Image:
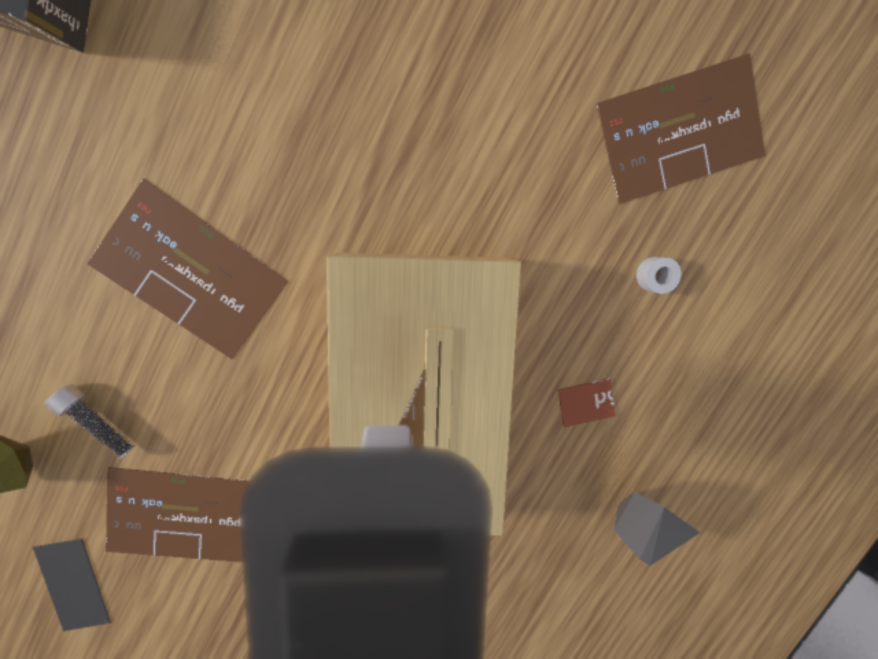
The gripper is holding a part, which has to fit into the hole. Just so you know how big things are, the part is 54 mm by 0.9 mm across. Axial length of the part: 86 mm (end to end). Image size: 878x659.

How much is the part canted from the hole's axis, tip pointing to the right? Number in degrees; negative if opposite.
10

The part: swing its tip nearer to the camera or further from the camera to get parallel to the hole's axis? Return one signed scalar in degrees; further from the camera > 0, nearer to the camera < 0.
-2

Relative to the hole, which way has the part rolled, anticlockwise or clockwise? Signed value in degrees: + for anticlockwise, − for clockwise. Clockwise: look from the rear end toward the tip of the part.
0

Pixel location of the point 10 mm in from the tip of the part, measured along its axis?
(419, 444)

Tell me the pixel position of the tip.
(423, 433)

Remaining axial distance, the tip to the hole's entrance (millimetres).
40 mm

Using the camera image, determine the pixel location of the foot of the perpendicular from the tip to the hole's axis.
(446, 429)

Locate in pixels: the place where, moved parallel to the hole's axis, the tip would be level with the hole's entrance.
(419, 398)

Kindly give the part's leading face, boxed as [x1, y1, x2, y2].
[420, 372, 425, 491]

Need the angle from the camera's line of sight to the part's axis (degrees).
25°

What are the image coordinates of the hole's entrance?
(438, 395)
